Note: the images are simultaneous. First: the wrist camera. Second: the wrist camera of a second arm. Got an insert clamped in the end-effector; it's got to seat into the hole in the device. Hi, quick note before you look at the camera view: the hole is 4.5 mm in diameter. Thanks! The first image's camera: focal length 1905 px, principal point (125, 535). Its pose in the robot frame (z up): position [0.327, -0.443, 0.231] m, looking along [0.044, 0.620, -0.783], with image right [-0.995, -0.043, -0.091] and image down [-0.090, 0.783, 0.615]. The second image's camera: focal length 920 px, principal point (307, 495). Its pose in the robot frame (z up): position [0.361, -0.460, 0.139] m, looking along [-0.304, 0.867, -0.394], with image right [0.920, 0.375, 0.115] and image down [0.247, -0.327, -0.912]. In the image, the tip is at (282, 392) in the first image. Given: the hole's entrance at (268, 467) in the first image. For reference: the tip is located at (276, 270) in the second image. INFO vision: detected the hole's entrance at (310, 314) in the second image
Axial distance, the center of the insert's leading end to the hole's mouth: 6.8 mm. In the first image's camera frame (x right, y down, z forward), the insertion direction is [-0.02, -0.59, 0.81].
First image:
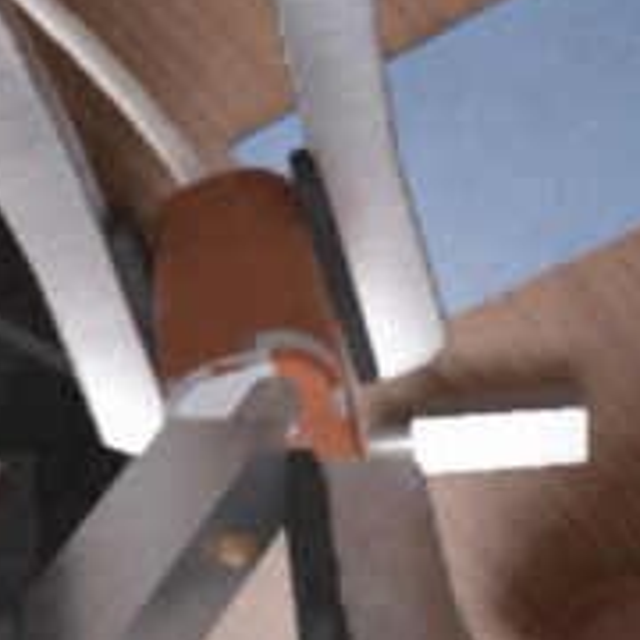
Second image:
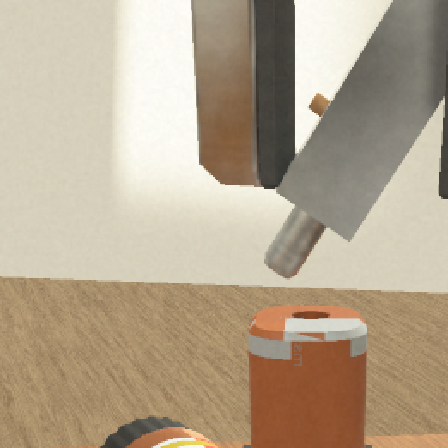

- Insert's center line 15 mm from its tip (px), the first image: (176, 535)
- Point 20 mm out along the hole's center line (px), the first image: (293, 638)
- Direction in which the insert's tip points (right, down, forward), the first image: [0.50, -0.65, 0.57]
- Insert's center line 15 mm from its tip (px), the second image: (357, 141)
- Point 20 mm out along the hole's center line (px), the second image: (310, 132)
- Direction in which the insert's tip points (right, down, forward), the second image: [-0.55, 0.77, 0.32]
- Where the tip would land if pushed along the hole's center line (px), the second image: (277, 334)
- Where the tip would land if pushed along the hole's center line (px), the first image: (274, 341)

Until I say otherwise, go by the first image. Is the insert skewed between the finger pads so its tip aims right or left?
Right

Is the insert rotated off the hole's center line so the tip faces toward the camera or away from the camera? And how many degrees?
Toward, 6 deg

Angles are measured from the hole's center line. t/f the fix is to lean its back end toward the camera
true

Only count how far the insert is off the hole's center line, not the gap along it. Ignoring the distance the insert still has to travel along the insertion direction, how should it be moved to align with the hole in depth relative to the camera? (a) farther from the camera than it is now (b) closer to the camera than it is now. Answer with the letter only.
a

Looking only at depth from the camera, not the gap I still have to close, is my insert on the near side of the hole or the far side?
It's on the near side.

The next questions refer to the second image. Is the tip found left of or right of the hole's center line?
Left
